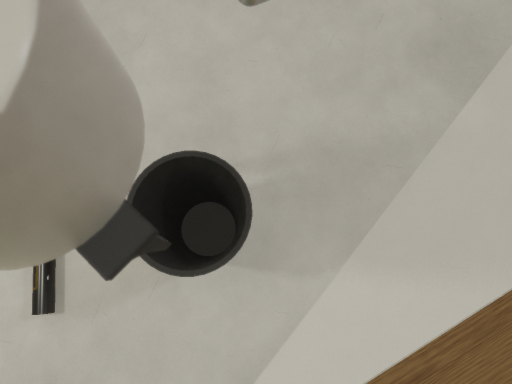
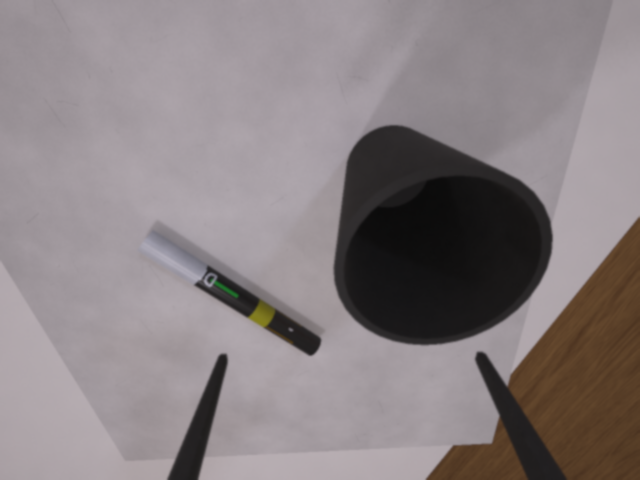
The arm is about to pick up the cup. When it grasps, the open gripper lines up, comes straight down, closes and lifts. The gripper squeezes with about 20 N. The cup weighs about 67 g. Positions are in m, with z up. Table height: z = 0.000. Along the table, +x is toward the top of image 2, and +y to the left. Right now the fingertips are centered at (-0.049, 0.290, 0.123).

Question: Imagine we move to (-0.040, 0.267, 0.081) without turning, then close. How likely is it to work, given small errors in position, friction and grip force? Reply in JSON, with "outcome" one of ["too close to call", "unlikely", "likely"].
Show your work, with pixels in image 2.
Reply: Open fingertips: (303, 262) and (496, 261)
Their height above the table: 0.081 m
Way in: a finger hits the cup at (527, 289).
Answer: {"outcome": "unlikely"}

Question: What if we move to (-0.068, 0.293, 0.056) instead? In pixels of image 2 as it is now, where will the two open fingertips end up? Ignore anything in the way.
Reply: (254, 280) and (411, 279)

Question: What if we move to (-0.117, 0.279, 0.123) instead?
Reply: (276, 473) and (467, 471)

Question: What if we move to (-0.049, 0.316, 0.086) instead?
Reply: (183, 287) and (377, 285)

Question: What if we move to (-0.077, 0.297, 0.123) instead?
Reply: (219, 413) and (440, 412)

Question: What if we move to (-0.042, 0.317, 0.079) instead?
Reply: (184, 263) and (374, 262)

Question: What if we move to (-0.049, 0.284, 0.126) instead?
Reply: (243, 366) and (498, 364)

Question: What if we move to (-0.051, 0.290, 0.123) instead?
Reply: (228, 361) and (474, 359)

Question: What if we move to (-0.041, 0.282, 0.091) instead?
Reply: (263, 279) and (469, 277)
